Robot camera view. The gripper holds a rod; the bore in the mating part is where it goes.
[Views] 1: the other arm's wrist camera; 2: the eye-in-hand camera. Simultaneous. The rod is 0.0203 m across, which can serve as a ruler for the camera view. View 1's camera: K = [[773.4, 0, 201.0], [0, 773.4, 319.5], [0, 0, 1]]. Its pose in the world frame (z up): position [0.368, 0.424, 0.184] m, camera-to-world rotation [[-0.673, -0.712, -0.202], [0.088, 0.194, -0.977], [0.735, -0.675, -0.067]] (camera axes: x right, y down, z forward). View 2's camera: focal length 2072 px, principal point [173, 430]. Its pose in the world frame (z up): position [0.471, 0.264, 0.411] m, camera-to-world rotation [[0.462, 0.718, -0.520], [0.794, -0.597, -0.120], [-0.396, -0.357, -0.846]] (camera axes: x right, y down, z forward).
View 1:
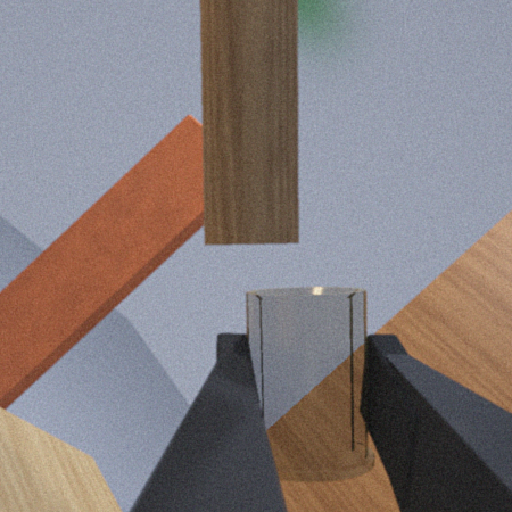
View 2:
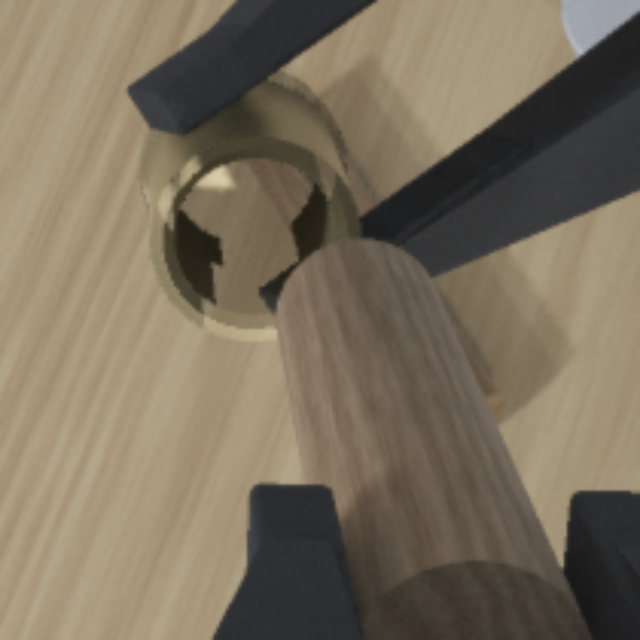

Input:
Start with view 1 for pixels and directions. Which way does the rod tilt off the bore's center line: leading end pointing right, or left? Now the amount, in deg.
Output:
Left, 1°
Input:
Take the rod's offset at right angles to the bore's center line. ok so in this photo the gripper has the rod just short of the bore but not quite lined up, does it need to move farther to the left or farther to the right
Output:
farther to the right
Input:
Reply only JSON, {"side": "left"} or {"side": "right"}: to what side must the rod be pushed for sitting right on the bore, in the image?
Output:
{"side": "right"}
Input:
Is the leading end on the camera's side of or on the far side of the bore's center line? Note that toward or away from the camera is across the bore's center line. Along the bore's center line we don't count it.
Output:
Camera's side
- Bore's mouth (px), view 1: [305, 290]
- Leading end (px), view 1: [251, 244]
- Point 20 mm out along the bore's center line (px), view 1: [303, 200]
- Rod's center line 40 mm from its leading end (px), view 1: [249, 51]
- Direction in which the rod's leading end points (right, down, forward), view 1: [0.02, 0.99, 0.11]
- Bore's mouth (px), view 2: [255, 241]
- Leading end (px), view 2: [358, 318]
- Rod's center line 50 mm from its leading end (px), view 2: [404, 466]
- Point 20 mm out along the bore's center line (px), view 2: [264, 287]
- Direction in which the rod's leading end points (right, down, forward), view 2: [-0.01, -0.35, 0.94]
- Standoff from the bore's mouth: 10.9 mm
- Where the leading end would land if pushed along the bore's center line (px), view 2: [349, 292]
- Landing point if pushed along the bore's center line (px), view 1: [252, 294]
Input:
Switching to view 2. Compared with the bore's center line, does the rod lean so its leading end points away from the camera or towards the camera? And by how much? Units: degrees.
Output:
Away, 1°
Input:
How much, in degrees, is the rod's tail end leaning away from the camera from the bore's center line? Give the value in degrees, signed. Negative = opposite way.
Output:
-1
